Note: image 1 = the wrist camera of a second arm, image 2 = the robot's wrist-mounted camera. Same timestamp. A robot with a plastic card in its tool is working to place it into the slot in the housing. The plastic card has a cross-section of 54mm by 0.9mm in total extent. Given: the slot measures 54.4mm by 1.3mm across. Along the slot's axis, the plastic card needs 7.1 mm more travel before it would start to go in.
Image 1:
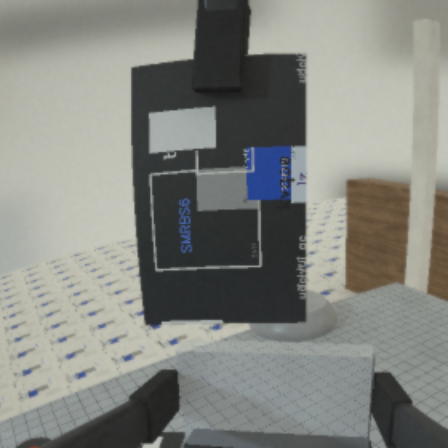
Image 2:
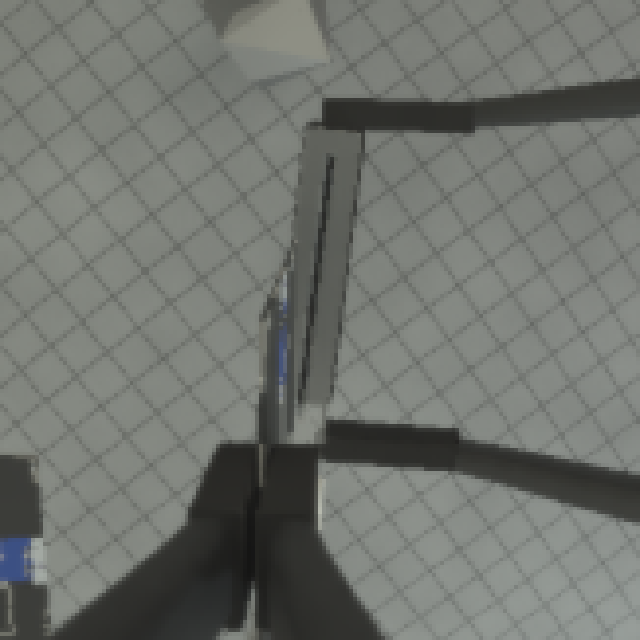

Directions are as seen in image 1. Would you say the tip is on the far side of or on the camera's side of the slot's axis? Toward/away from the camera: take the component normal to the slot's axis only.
Far side
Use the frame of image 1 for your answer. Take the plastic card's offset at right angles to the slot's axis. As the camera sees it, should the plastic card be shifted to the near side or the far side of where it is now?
the near side
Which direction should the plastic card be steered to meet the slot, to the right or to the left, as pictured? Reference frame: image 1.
It should be steered to the right.
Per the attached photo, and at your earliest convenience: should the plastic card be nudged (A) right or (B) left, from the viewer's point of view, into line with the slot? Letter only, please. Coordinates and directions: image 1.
A
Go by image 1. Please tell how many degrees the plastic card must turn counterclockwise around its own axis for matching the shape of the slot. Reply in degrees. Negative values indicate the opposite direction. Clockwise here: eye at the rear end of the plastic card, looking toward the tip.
-6
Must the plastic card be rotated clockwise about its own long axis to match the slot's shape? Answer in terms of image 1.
Yes
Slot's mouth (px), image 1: (274,347)
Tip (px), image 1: (223,323)
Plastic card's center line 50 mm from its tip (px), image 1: (216,168)
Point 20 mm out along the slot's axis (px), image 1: (272,286)
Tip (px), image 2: (292,377)
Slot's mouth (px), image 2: (314,289)
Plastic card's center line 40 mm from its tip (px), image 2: (281,432)
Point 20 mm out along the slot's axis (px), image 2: (311,305)
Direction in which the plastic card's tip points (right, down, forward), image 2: [0.05, -0.30, 0.95]
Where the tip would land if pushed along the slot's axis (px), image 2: (293,369)
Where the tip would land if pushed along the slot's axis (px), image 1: (224,343)
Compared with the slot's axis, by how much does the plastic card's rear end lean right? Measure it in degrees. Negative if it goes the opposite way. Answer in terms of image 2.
0
